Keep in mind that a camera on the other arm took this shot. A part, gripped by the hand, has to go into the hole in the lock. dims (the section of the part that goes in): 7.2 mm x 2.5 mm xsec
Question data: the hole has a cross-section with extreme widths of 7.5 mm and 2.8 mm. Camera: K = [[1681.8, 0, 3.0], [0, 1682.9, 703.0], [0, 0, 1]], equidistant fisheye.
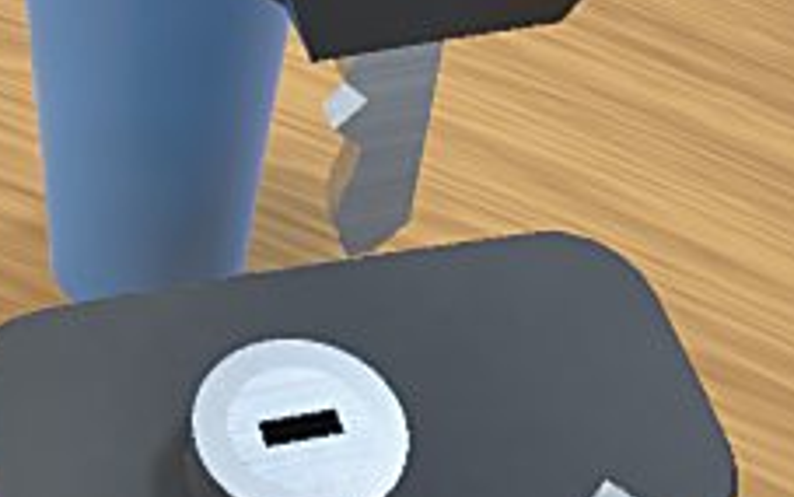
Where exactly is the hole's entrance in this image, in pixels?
(301, 427)
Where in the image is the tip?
(354, 241)
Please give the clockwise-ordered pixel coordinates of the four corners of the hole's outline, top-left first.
(256, 422), (335, 407), (345, 433), (265, 448)
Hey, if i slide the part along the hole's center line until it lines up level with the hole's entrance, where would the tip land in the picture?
(302, 427)
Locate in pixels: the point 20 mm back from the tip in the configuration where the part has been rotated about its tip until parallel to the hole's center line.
(405, 56)
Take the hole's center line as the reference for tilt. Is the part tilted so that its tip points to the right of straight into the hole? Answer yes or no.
yes
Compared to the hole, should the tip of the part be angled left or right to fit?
Left.
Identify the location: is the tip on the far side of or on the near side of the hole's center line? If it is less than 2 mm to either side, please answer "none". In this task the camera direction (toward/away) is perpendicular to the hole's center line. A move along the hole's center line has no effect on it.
none
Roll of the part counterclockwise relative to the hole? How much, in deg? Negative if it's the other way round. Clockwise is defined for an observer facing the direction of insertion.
0
